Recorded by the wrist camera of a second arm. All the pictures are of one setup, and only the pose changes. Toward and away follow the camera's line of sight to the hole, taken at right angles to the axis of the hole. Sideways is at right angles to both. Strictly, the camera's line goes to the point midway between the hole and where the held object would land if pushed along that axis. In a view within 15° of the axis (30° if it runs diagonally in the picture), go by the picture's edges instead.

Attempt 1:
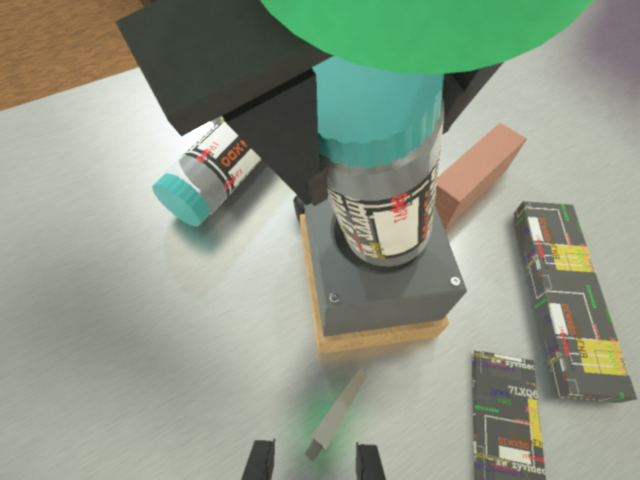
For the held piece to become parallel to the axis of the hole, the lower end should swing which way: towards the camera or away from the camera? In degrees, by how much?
Towards, 12.2°
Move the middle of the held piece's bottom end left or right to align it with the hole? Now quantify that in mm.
Left, 3.7 mm

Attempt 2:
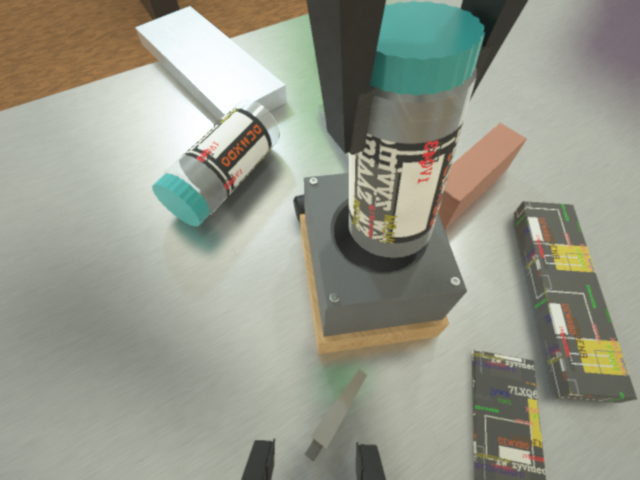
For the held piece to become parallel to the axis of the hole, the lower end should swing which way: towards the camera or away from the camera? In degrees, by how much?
Away, 5.4°
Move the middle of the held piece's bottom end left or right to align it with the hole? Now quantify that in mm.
Left, 4.9 mm

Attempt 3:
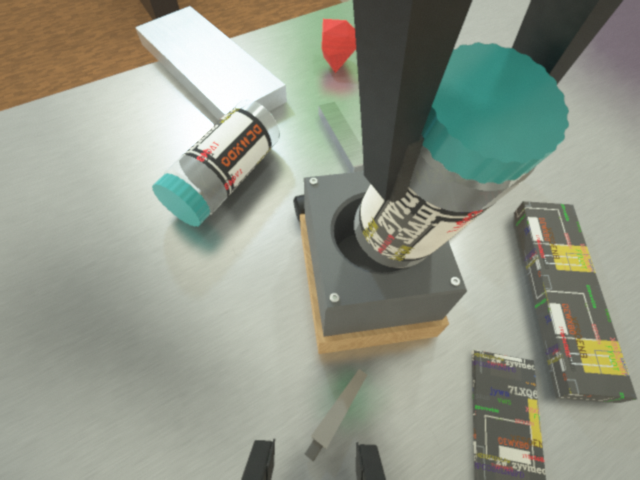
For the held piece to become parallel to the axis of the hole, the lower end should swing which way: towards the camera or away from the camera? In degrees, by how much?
Towards, 8.5°
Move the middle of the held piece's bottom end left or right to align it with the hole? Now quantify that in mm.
Left, 7.6 mm

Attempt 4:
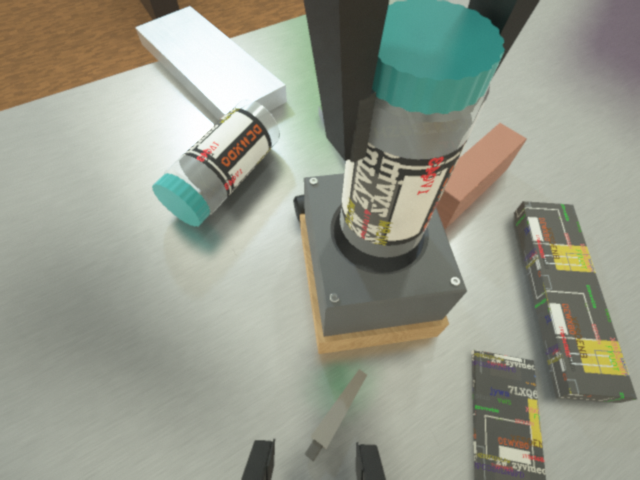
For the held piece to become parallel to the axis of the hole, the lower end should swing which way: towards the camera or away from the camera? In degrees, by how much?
0.0°
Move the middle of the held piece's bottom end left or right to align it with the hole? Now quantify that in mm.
0.0 mm

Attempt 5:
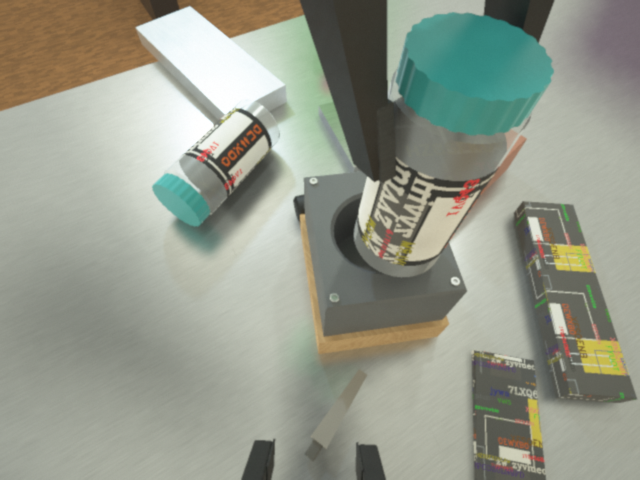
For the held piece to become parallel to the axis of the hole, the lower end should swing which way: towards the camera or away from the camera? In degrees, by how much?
Away, 1.6°
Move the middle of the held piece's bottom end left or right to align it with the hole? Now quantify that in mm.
Left, 10.3 mm

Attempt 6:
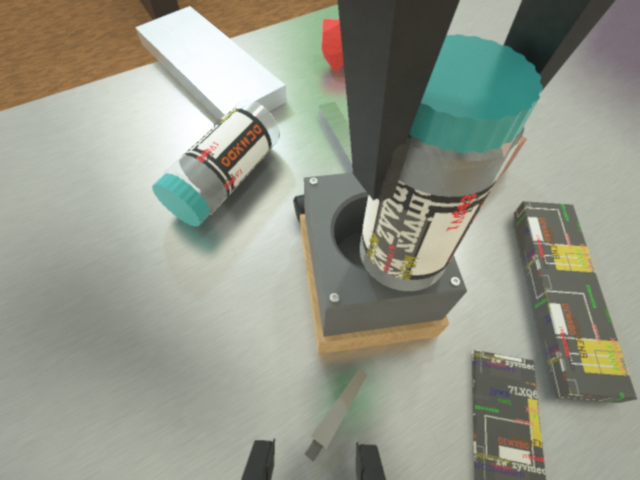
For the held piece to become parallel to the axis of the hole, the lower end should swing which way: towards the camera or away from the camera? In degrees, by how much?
Away, 2.3°
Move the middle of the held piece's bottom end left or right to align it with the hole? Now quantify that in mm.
Left, 15.8 mm

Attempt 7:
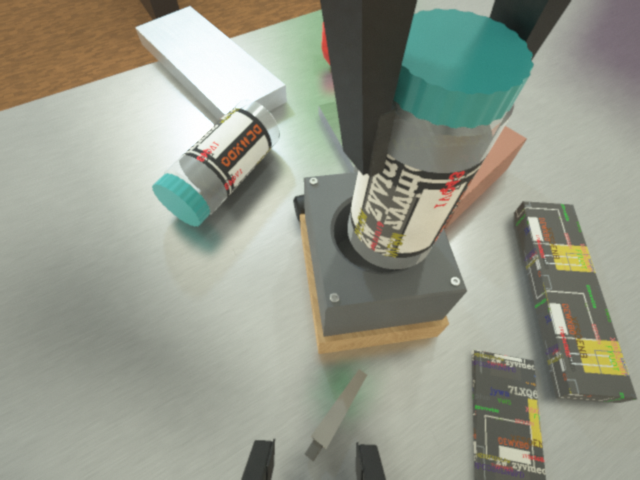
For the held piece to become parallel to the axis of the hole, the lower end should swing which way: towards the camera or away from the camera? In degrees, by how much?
Away, 1.0°
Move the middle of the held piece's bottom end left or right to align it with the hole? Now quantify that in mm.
Left, 5.8 mm

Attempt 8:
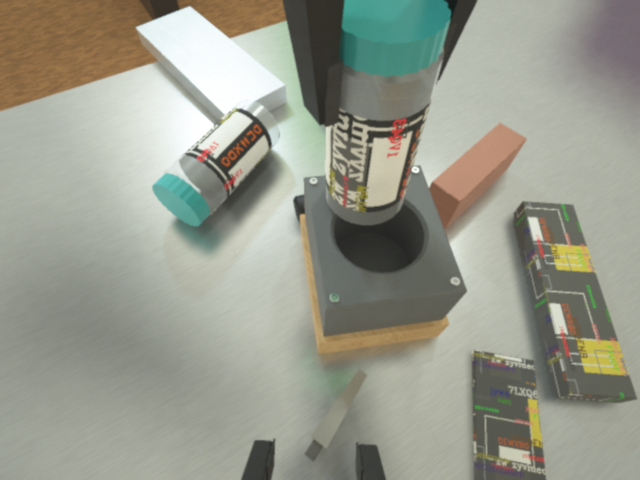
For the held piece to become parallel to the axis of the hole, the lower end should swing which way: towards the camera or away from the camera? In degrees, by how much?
Away, 1.3°
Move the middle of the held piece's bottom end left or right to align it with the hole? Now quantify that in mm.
Right, 12.8 mm
